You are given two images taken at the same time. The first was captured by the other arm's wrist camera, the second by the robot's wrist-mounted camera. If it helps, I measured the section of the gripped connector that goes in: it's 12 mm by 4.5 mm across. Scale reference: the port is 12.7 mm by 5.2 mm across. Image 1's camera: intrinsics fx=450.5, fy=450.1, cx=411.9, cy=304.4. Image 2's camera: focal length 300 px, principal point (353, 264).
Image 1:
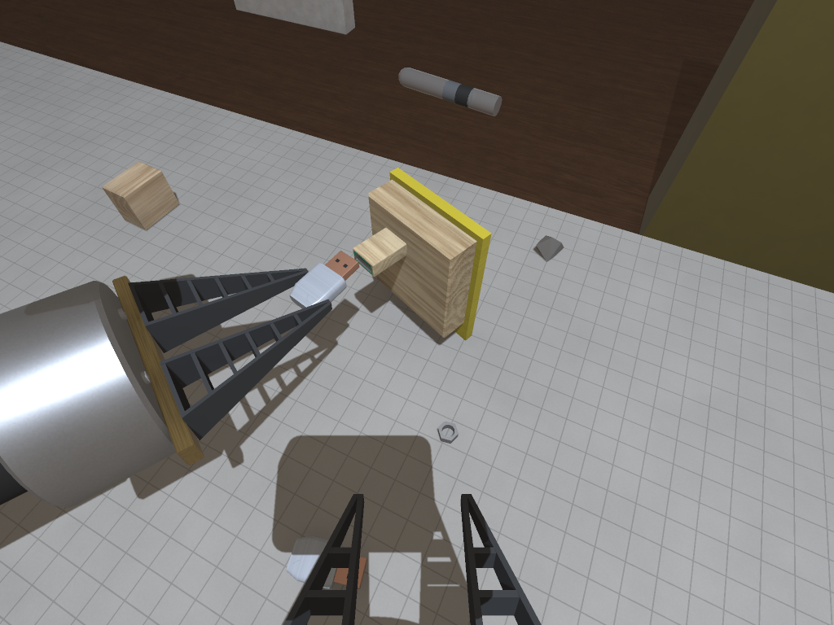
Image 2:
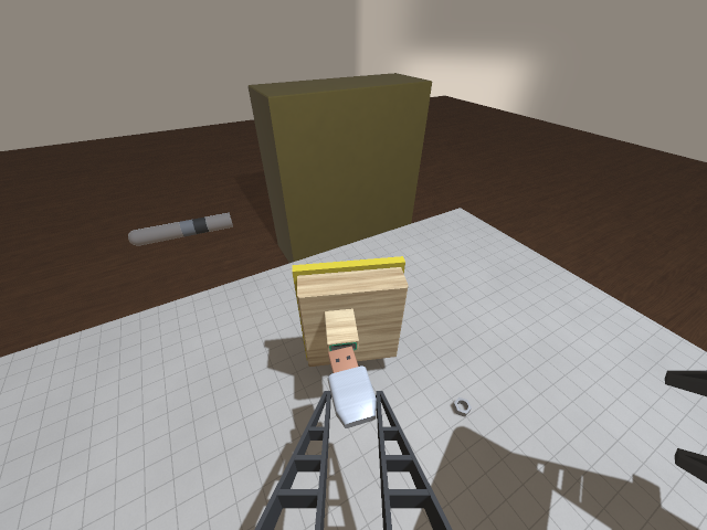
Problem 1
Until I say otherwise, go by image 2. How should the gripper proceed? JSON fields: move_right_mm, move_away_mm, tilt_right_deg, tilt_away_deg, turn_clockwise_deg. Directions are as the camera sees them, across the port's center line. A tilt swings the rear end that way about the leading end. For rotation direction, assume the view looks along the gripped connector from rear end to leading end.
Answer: {"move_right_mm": 1.8, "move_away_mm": 5.7, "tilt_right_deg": -8, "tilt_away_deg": -5, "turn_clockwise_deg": 0}

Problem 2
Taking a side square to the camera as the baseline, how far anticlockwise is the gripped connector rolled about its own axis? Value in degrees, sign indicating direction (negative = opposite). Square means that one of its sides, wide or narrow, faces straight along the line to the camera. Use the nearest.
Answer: -8
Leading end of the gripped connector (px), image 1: (350, 258)
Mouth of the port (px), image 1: (363, 262)
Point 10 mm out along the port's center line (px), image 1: (347, 273)
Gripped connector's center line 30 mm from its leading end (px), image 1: (306, 299)
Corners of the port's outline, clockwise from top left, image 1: (354, 252), (370, 266), (371, 273), (355, 259)
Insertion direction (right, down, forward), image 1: [0.74, -0.54, 0.39]
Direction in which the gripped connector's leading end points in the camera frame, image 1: [0.63, -0.67, 0.39]
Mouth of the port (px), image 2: (343, 347)
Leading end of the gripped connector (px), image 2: (340, 351)
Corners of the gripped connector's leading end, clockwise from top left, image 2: (328, 351), (352, 345), (351, 350), (328, 356)
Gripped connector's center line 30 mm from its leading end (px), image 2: (357, 412)
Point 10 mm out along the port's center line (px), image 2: (345, 364)
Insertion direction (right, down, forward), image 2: [-0.13, -0.63, 0.76]
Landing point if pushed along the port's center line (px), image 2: (339, 341)
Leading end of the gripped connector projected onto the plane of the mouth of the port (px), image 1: (359, 252)
